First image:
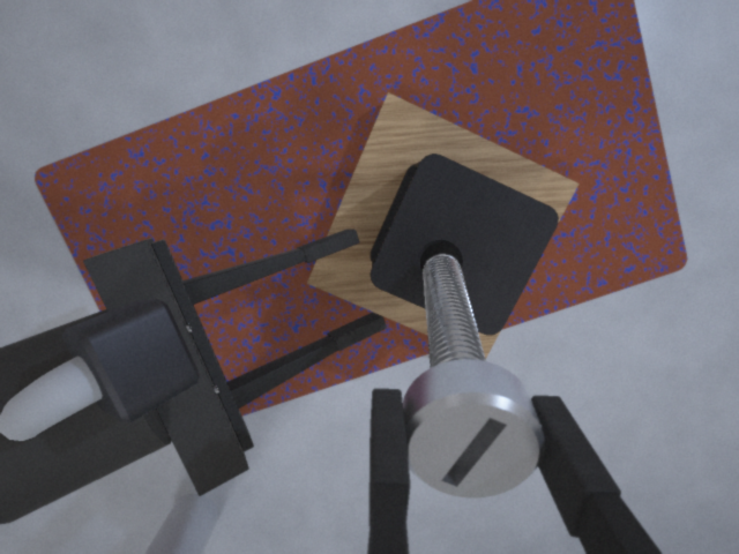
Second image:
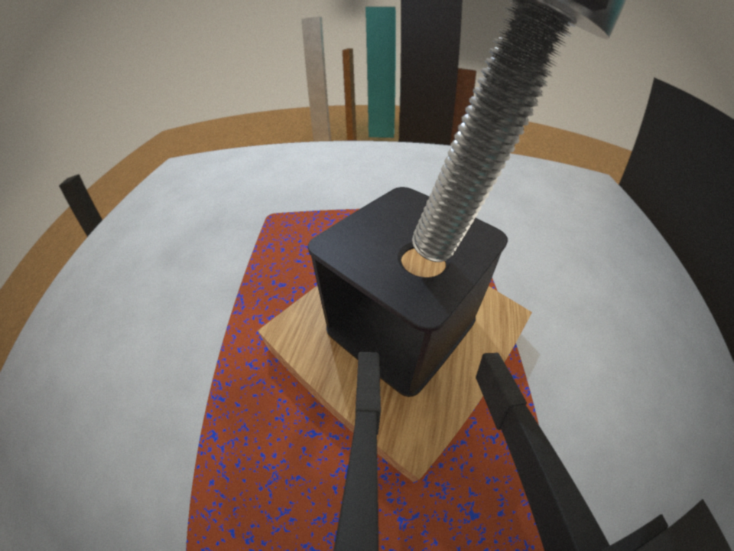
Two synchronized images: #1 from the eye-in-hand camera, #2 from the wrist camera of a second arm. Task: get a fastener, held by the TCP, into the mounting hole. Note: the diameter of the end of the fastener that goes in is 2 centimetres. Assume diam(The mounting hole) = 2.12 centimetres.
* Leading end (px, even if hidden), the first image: (441, 270)
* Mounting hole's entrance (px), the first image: (439, 262)
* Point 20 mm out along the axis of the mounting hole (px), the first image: (446, 269)
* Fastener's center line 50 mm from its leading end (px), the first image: (450, 318)
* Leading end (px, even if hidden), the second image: (432, 245)
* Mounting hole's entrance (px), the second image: (424, 258)
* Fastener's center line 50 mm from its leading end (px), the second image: (479, 152)
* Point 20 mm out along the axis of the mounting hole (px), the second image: (429, 223)
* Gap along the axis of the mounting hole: 8.8 mm
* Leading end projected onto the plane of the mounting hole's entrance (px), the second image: (429, 259)
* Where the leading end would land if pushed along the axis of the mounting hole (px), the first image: (439, 267)

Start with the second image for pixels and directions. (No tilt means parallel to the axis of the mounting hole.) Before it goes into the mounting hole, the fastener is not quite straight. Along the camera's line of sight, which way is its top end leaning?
Toward the camera

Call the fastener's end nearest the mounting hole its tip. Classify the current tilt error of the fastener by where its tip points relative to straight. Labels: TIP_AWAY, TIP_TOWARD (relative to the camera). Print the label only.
TIP_AWAY

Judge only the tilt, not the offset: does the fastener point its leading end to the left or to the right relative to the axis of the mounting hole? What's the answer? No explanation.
Left
